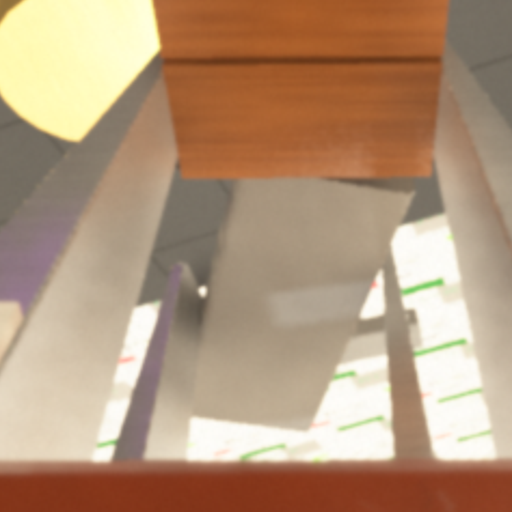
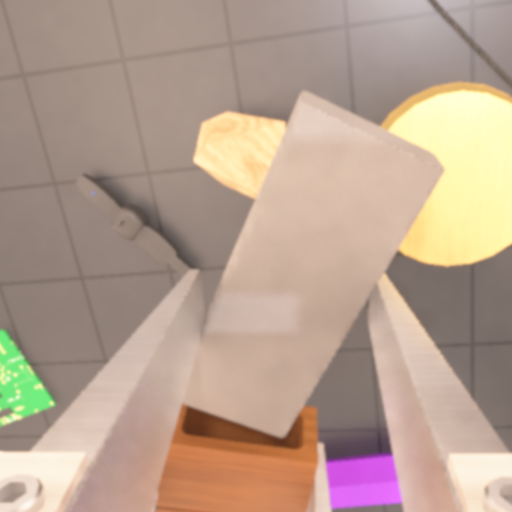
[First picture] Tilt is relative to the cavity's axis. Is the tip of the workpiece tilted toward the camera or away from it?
away
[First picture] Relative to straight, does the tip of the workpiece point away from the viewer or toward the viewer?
away
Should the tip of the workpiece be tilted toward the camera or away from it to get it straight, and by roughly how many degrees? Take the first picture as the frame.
Toward the camera, 2°
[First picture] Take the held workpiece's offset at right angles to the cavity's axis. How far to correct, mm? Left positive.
3.9 mm
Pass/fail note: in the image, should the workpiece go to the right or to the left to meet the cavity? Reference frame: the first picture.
To the left
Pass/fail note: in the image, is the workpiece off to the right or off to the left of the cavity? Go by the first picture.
Off to the right
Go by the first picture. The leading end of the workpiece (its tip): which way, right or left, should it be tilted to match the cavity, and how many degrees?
Left, 15°
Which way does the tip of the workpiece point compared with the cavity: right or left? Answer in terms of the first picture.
Right
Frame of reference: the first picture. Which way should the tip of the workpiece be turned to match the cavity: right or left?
Left
